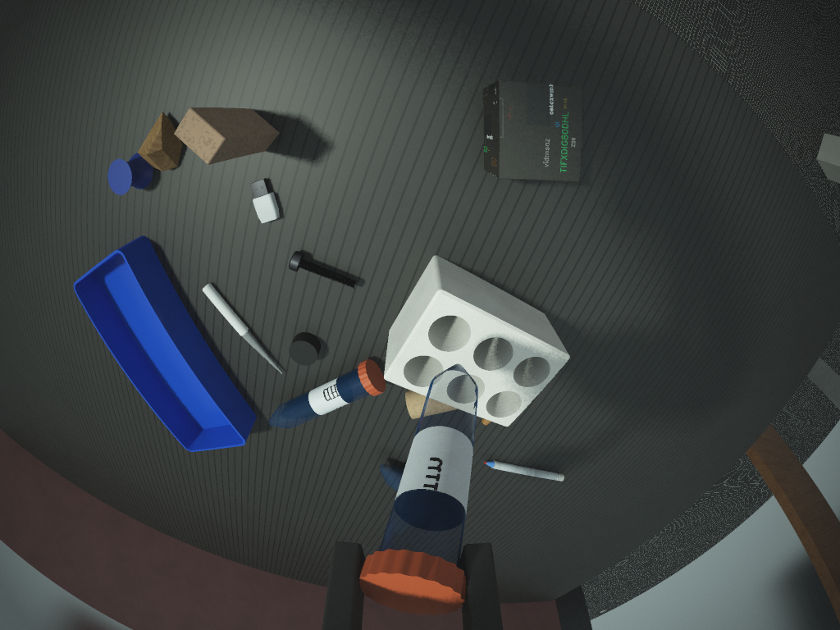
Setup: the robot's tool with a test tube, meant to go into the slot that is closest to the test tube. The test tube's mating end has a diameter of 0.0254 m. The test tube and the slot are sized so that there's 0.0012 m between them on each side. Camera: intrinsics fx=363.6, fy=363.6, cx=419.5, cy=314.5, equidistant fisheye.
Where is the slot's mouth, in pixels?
(449, 334)
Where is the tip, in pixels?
(457, 368)
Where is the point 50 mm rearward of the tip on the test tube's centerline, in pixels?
(447, 425)
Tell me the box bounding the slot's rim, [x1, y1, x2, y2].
[428, 315, 470, 351]
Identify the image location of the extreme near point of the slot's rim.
(446, 315)
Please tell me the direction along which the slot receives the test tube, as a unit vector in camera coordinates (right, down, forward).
[-0.01, -0.49, 0.87]
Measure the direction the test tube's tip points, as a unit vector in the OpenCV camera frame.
[0.18, -0.39, 0.90]
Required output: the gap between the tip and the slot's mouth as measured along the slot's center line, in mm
34.9 mm
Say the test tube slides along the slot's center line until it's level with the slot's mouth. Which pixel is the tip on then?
(452, 335)
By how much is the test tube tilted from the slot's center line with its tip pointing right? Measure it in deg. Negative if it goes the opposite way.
10
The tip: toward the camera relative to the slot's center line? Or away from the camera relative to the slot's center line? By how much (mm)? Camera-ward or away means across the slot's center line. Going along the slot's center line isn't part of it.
away, 1.5 mm
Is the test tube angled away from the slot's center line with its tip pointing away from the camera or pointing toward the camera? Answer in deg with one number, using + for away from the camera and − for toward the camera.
8
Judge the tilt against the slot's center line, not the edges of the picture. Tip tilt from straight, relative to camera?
8° away from the camera.
